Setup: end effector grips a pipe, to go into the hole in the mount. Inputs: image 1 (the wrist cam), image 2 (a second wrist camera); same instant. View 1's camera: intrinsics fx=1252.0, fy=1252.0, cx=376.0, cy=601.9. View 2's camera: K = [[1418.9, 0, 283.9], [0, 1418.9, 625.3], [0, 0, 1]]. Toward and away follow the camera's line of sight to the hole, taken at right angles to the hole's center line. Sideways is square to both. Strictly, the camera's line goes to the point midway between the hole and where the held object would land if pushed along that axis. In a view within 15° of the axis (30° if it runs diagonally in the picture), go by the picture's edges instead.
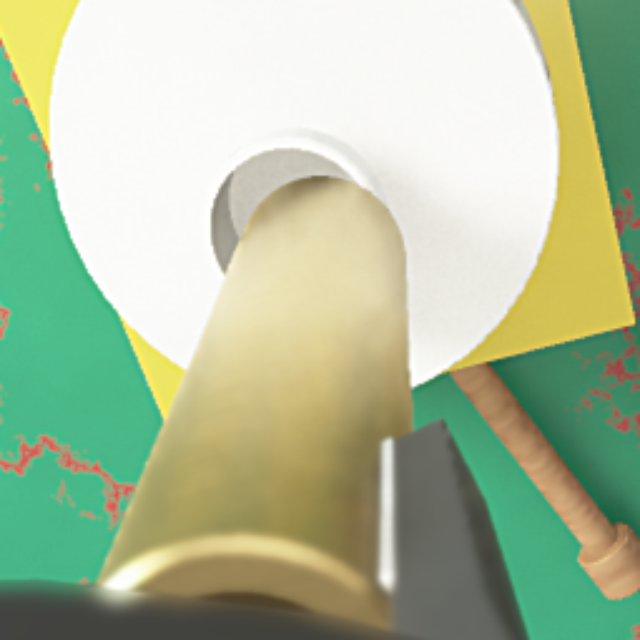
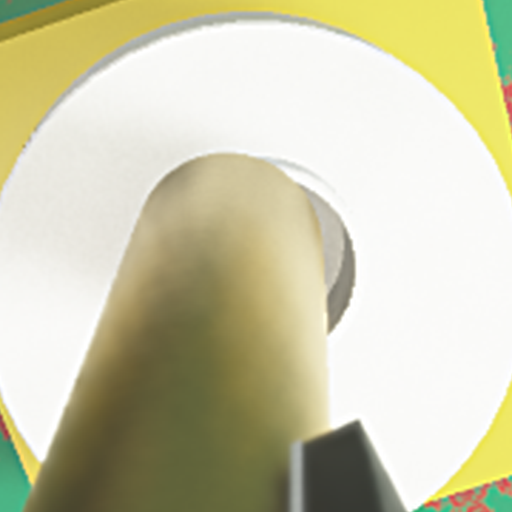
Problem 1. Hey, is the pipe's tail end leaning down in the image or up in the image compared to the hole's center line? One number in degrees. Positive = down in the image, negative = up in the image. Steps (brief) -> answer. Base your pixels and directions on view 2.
Tip at (228, 249)
50 mm back along its center line: (210, 360)
If it were straight, that would be at (245, 341)
The difference has a component of 18.4 px down in the image
At about 8.03 px/mm, that's 18.4 / 8.03 = 2.3 mm
Its tail end leans asin(2.3 / 50) = 3° that way, so its tip points up in the image
Answer: 3

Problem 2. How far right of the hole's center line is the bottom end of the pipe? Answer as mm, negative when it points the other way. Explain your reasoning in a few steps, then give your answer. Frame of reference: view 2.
Tip at (228, 249), hole at (263, 272)
Gap along the axis ≈ 1.5 mm
Pushed straight in, it lands at (228, 247)
Its miss has a component of 34.8 px left
Scale that way ≈ 6.47 px/mm
Offset = 34.8 / 6.47 = 5.4 mm
Answer: -5.4

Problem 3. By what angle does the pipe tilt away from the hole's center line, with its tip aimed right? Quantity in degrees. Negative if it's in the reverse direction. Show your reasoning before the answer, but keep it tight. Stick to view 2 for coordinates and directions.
Tip at (228, 249)
50 mm back along its center line: (210, 360)
If it were straight, that would be at (245, 341)
The difference has a component of 35.1 px left
At about 8.22 px/mm, that's 35.1 / 8.22 = 4.3 mm
Its tail end leans asin(4.3 / 50) = 5° that way, so its tip points right
Answer: 5

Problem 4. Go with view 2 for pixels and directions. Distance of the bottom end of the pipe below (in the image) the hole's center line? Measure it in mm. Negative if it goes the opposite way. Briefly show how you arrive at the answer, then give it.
Tip at (228, 249), hole at (263, 272)
Gap along the axis ≈ 1.5 mm
Pushed straight in, it lands at (228, 247)
Its miss has a component of 26.4 px up in the image
Scale that way ≈ 6.52 px/mm
Offset = 26.4 / 6.52 = 4.0 mm
Answer: -4.0
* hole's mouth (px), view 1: (292, 235)
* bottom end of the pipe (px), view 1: (323, 262)
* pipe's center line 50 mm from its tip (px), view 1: (306, 358)
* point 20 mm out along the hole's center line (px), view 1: (273, 272)
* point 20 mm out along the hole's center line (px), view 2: (272, 306)
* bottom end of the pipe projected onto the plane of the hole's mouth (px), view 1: (324, 259)

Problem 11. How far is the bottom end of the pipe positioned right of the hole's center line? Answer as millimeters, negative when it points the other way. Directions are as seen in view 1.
6.6

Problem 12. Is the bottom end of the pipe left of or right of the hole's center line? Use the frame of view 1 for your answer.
right
